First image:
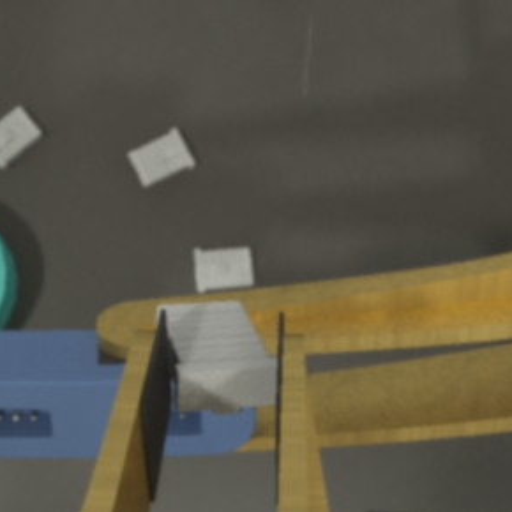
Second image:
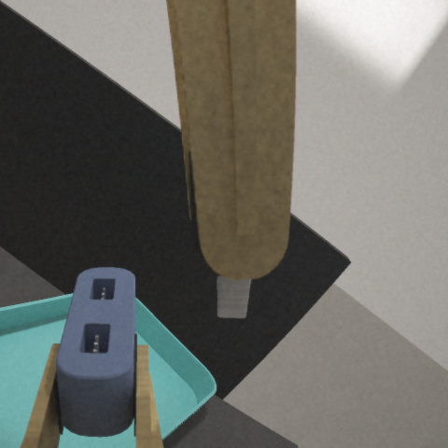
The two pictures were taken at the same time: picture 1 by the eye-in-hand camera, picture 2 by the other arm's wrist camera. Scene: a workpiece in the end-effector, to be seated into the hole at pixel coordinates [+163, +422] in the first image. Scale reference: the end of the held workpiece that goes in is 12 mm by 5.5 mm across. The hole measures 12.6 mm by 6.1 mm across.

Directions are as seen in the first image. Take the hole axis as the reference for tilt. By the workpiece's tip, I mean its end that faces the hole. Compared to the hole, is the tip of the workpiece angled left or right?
Left.
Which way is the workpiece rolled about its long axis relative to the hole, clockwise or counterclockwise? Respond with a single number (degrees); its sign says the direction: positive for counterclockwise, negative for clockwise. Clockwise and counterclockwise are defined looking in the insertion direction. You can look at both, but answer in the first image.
-6
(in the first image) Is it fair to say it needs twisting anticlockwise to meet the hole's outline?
Yes
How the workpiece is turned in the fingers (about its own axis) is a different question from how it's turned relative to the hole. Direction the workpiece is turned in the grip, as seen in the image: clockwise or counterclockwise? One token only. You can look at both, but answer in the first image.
clockwise
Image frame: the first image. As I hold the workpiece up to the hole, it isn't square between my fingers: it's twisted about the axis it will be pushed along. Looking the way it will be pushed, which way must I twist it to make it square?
Counterclockwise
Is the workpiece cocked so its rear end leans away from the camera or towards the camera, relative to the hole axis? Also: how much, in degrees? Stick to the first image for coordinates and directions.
0°
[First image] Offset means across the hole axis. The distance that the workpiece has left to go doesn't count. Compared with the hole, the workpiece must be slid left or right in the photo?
Left
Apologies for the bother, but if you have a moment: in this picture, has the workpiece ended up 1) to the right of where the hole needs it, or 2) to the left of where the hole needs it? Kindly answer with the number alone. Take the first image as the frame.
1
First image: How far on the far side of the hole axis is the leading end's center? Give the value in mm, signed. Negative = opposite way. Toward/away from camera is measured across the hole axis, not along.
-28
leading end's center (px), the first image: [197, 318]
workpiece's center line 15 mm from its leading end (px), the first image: [225, 378]
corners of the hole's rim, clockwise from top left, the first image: [123, 408], [201, 406], [202, 435], [126, 437]
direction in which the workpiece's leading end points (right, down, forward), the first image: [-0.34, -0.25, 0.91]
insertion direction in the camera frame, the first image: [-0.13, -0.25, 0.96]
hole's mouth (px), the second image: [95, 337]
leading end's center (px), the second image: [230, 299]
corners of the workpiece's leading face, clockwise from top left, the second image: [216, 280], [242, 281], [245, 319], [217, 318]
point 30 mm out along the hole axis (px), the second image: [90, 208]
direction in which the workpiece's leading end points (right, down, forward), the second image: [0.01, 0.89, 0.45]
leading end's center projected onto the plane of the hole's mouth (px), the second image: [226, 352]
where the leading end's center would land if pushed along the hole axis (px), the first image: [196, 274]
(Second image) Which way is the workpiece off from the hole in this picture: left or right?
right
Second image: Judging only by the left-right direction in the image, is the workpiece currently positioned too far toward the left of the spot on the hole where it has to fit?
No
